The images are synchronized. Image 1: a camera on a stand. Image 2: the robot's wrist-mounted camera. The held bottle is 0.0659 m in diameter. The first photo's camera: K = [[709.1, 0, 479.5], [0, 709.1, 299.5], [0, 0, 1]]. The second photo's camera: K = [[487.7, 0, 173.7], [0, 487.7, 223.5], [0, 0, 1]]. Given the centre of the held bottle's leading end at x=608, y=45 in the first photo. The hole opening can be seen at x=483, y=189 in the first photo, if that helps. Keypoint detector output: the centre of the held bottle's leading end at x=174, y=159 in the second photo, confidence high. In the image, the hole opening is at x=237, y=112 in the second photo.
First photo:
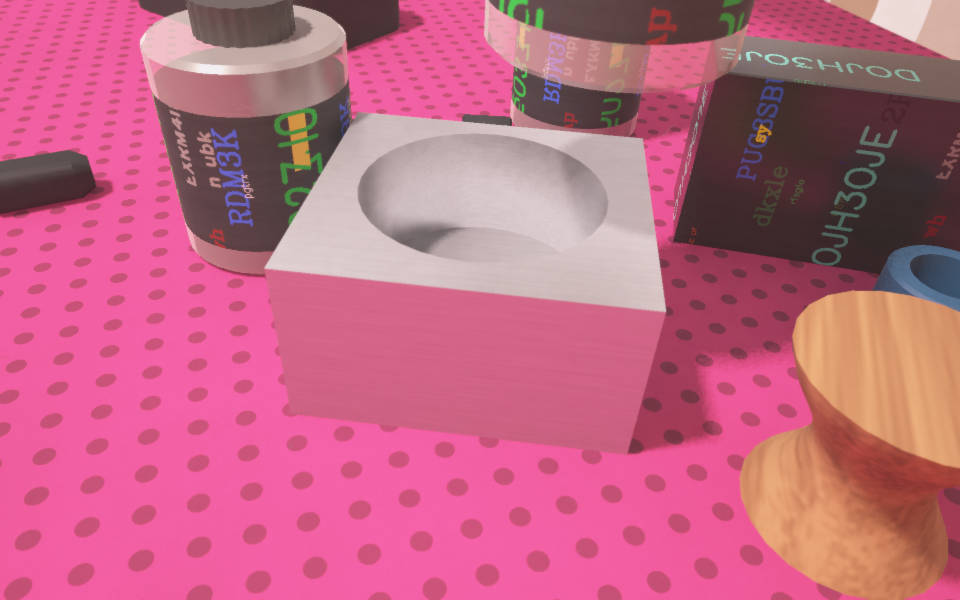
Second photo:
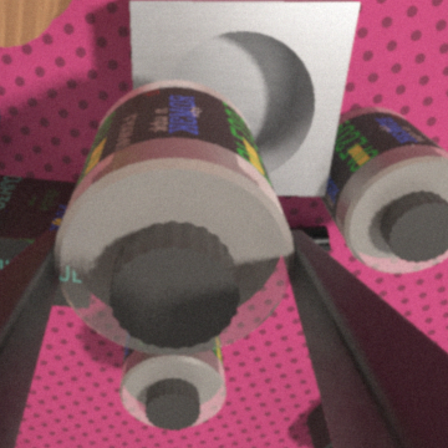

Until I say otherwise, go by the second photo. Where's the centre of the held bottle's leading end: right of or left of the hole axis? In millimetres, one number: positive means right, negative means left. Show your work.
Leading end at x=174, y=159, hole at x=237, y=112
Gap along the axis ≈ 43.2 mm
Pushed straight in, it lands at x=174, y=124
Its miss has a component of 64.4 px left
Scale that way ≈ 2.08 px/mm
Offset = 64.4 / 2.08 = 31.0 mm
Final answer: -31.0
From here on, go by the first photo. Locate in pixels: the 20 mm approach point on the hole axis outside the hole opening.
x=486, y=127
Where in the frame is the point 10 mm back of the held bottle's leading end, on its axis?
x=614, y=6
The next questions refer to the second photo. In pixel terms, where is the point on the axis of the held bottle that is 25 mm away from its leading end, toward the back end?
x=174, y=186
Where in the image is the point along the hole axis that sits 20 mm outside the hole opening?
x=242, y=126
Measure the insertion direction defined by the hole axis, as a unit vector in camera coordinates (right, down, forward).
[0.00, -0.51, 0.86]
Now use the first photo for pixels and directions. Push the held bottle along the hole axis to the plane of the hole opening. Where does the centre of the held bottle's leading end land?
x=585, y=189
